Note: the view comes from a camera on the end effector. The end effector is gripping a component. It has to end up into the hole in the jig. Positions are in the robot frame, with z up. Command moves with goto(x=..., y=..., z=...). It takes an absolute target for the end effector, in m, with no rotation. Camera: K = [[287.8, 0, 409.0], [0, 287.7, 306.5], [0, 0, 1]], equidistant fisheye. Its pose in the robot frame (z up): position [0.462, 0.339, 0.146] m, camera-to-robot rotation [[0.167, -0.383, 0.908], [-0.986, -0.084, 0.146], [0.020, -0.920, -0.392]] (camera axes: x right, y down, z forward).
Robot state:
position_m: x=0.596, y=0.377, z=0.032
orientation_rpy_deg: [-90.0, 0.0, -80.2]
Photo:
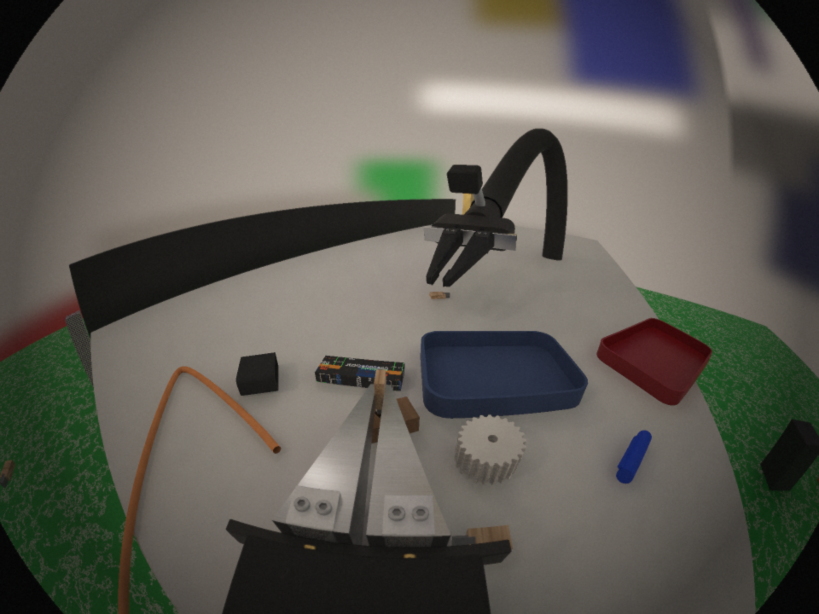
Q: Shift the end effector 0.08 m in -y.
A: goto(x=0.596, y=0.297, z=0.032)

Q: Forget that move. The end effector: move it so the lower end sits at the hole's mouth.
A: goto(x=0.596, y=0.377, z=0.030)

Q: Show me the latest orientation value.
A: [-90.0, 0.0, -80.2]
